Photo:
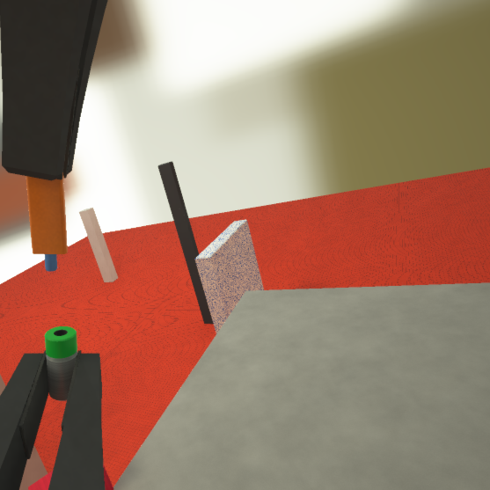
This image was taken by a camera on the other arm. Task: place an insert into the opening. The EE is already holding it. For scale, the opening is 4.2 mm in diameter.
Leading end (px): [51, 269]
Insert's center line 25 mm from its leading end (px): [45, 188]
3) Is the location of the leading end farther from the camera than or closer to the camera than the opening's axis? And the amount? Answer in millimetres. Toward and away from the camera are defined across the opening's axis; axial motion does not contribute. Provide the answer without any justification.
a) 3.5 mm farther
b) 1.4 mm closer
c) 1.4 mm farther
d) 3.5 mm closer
d
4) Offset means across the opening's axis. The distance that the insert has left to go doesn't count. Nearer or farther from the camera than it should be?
nearer
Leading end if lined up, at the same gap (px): [56, 266]
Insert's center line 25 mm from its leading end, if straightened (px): [45, 188]
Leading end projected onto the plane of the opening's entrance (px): [56, 338]
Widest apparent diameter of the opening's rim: 13 px
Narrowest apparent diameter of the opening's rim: 6 px
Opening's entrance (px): [60, 332]
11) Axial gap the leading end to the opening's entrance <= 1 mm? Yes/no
No
